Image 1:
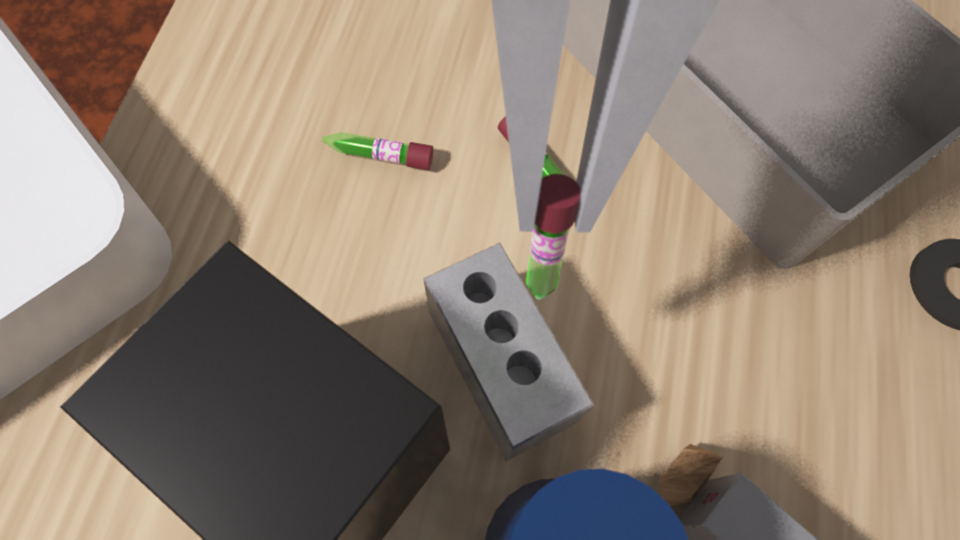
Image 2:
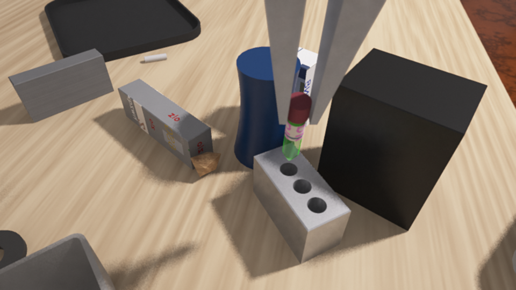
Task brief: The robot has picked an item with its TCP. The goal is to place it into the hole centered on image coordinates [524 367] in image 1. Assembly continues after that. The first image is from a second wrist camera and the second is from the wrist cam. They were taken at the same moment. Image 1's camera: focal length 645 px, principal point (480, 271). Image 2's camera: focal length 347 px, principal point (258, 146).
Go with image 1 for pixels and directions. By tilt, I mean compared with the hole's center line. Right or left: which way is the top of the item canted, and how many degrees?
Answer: Left, 4 degrees
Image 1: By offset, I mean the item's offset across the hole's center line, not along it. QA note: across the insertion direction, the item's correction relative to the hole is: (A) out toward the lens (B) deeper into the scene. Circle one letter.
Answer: A
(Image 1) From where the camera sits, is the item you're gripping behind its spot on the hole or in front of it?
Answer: Behind
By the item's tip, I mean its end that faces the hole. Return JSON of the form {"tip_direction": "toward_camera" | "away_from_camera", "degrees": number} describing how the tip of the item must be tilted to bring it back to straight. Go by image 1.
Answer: {"tip_direction": "away_from_camera", "degrees": 11}
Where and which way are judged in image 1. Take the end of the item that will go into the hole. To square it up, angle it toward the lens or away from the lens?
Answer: Away from the lens
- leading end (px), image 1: (539, 296)
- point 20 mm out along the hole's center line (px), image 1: (529, 350)
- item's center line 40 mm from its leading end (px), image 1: (555, 206)
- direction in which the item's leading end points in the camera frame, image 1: [-0.02, 0.55, 0.83]
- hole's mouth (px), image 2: (288, 169)
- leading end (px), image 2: (289, 158)
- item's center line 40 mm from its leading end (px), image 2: (298, 109)
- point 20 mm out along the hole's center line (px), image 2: (291, 145)
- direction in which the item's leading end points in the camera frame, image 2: [-0.02, 0.56, 0.82]
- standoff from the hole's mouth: 24.5 mm
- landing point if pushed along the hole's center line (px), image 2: (285, 188)
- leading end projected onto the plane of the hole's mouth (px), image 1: (531, 322)
